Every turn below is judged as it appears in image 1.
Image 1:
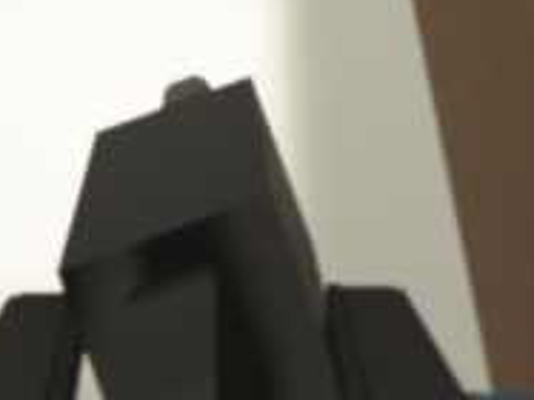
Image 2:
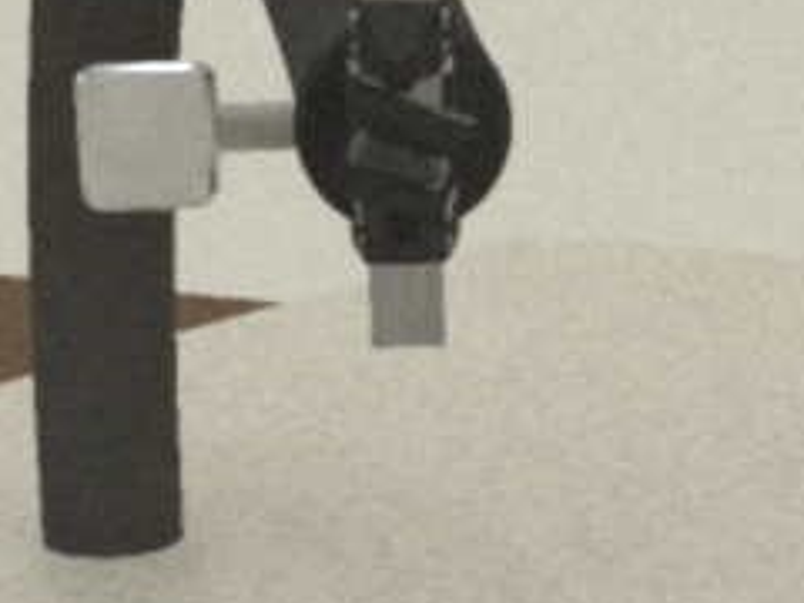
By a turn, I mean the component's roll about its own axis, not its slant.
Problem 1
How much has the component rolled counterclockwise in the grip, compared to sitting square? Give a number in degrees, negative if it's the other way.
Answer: 19
